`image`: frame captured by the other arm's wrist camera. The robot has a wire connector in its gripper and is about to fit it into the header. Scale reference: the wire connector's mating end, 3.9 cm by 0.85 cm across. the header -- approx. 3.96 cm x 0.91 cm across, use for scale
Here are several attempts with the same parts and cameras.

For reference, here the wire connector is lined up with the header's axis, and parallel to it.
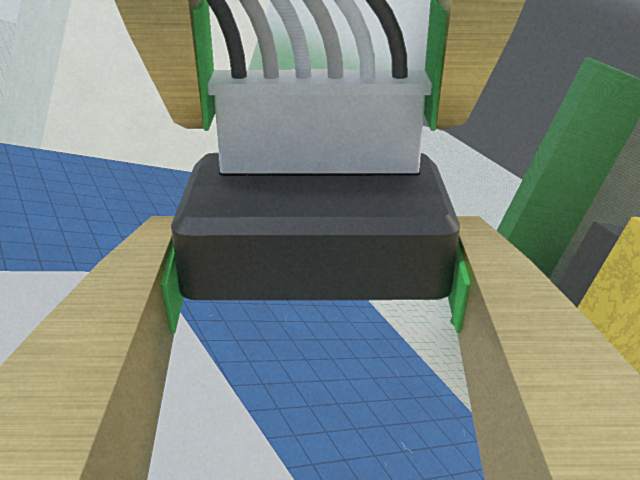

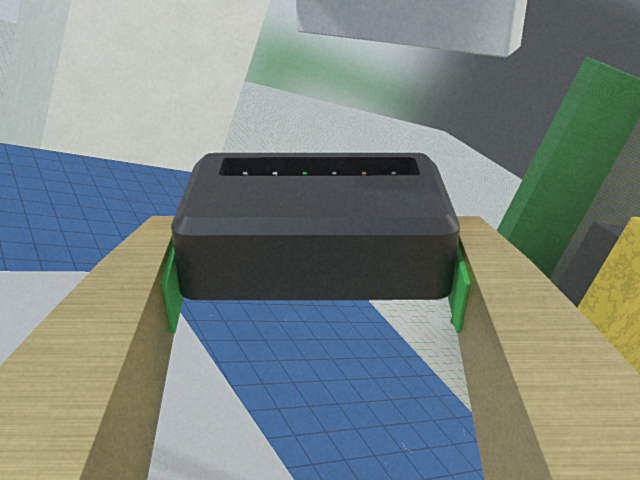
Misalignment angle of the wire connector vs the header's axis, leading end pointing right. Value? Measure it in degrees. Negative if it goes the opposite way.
0

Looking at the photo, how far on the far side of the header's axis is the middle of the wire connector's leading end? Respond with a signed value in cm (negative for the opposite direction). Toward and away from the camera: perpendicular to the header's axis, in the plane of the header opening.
-0.4

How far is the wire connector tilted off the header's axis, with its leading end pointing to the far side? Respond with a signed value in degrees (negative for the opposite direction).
-1

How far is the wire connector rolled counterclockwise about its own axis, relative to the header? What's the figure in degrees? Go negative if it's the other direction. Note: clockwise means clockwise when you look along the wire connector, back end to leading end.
-29

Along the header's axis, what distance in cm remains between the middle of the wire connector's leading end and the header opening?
2.6 cm

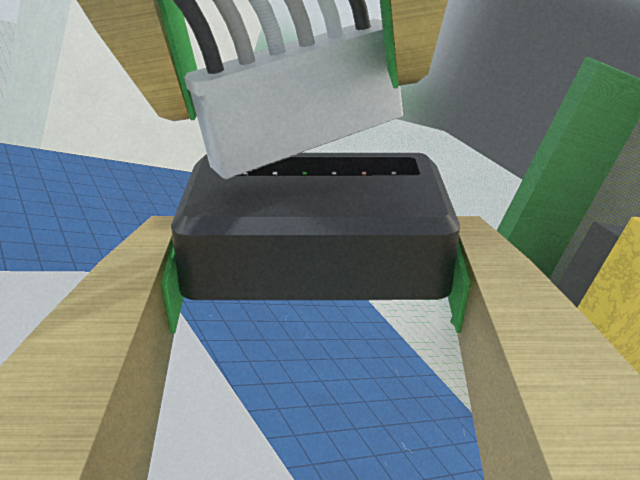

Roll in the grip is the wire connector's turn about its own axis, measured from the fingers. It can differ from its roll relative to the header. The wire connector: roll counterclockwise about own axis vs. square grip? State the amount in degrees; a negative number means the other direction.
+27

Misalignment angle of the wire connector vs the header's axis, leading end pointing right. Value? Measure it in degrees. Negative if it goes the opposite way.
+9

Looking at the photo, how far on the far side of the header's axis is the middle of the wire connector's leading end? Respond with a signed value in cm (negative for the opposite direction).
-0.1

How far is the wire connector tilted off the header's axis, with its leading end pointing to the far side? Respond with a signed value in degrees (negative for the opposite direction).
0

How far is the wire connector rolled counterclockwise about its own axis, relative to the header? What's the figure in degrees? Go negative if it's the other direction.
+27

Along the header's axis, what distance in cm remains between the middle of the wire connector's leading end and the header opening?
0.6 cm

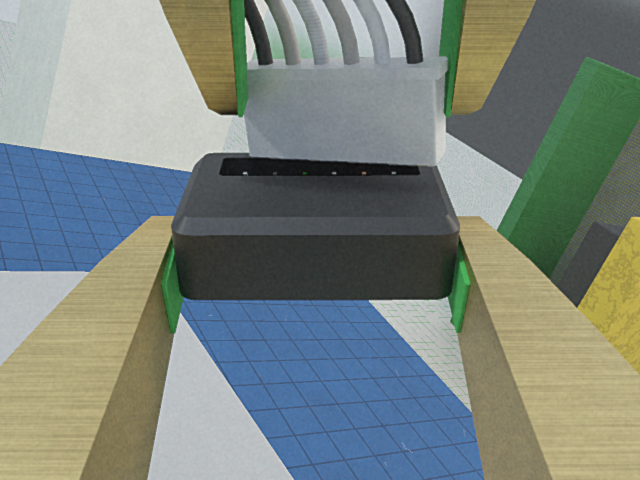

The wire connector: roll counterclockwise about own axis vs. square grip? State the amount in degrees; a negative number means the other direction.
-23

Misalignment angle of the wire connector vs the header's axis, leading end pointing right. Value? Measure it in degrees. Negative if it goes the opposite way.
+6

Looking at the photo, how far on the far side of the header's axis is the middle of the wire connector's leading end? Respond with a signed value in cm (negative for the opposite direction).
0.0

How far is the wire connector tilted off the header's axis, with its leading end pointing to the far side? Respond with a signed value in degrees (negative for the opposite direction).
-4

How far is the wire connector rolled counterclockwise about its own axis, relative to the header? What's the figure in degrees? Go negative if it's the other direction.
-23

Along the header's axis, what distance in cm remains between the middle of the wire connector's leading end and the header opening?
0.2 cm

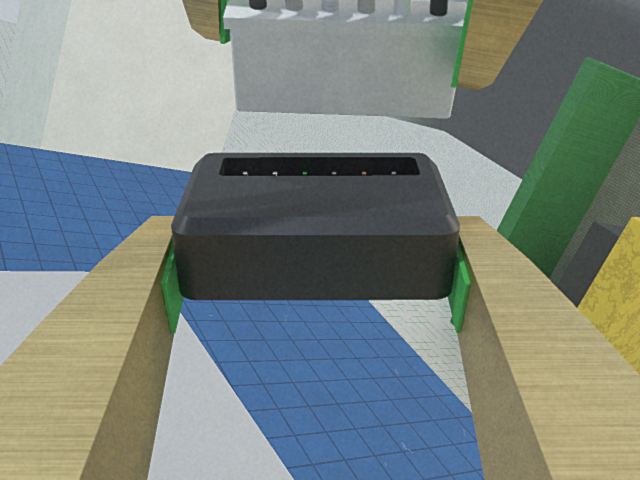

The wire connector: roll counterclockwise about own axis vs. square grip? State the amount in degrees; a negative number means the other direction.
+18

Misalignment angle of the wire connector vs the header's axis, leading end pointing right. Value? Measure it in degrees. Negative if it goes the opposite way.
-2

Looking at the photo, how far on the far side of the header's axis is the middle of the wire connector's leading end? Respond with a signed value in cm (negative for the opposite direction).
-0.3

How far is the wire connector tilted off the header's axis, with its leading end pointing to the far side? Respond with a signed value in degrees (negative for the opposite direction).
+14

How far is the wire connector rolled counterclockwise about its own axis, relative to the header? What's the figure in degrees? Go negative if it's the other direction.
-1

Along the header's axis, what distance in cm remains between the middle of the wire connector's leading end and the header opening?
1.4 cm

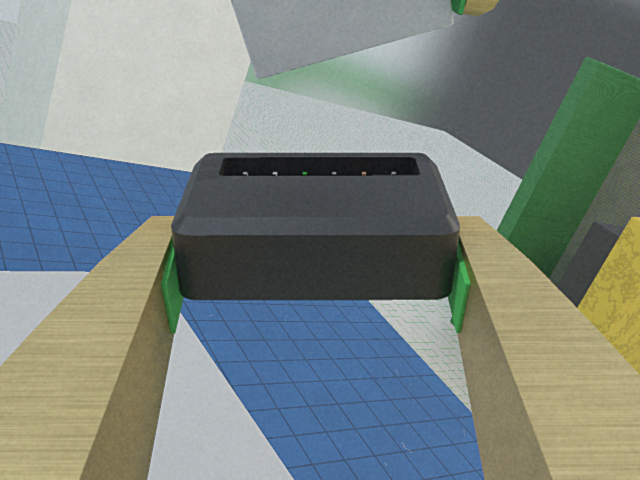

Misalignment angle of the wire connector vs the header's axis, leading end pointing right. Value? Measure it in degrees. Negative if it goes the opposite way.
+14

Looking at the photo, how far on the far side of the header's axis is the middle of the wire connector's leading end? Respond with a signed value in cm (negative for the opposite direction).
+0.9

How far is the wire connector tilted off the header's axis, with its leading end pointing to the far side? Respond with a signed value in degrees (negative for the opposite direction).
+7

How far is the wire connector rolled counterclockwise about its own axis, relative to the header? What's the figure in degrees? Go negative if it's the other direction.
+4

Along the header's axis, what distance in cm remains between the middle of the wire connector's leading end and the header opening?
2.2 cm

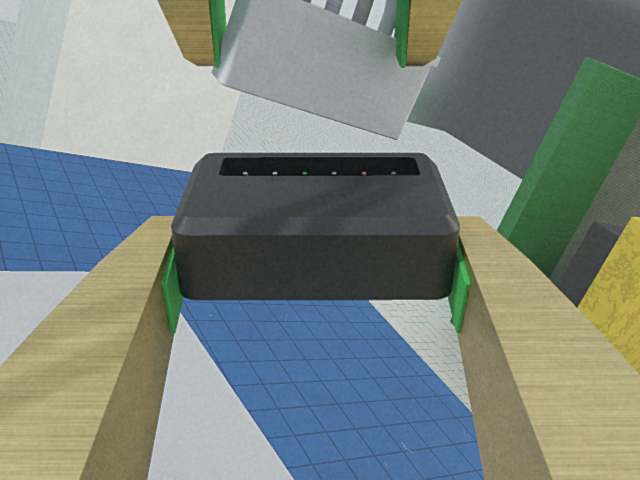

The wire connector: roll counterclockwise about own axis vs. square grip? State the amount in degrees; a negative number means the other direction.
+24

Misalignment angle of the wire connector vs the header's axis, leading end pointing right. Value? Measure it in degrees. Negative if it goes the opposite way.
-22

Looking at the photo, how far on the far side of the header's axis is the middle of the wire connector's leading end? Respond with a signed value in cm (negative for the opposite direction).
+0.1

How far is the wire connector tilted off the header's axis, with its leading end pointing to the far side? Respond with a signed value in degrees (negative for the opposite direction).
-9

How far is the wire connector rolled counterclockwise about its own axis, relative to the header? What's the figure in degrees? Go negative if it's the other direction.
+22

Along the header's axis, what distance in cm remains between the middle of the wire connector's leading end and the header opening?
1.2 cm

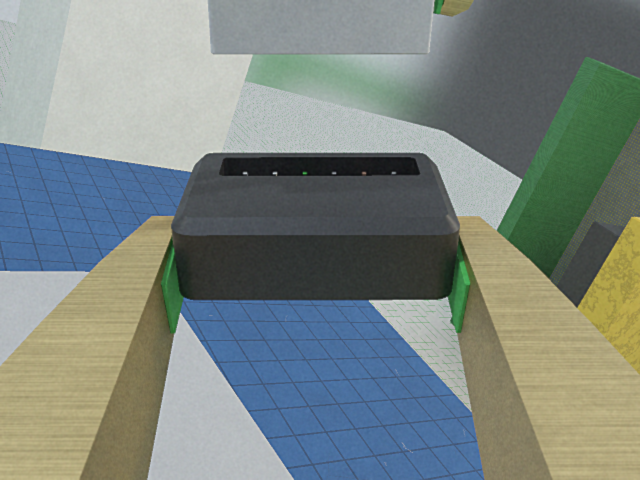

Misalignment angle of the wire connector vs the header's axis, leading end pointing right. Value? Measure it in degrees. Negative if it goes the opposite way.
-1

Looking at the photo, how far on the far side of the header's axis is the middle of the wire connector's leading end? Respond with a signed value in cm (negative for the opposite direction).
0.0

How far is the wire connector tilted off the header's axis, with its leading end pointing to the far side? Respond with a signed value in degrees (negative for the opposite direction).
-1

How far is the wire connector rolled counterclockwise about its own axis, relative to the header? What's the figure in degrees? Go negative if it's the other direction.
+4

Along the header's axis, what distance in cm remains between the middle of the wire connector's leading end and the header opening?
2.3 cm
